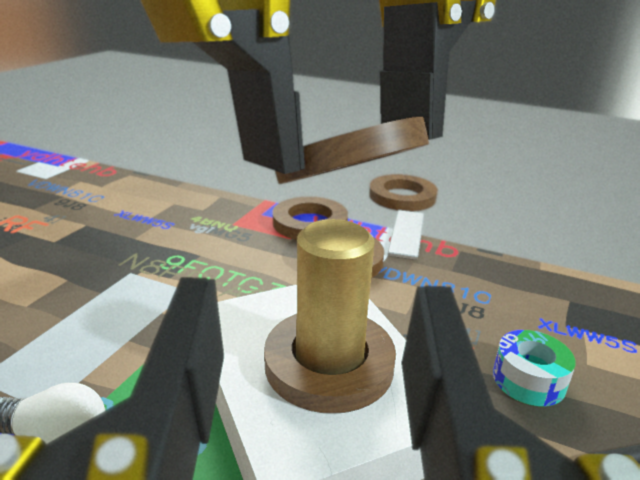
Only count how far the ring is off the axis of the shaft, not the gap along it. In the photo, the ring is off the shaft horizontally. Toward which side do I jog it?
The left side

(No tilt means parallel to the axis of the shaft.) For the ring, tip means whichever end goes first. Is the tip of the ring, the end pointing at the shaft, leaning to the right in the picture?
Yes

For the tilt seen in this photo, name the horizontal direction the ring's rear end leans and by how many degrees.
Left, 17.9°

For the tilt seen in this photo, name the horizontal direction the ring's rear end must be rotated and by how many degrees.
Right, 17.9°

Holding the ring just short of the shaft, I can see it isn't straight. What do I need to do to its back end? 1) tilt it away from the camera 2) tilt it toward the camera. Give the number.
2

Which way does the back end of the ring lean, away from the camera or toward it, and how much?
Away from the camera, 22.0 degrees.

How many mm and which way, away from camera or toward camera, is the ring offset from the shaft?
5.5 mm away from the camera.
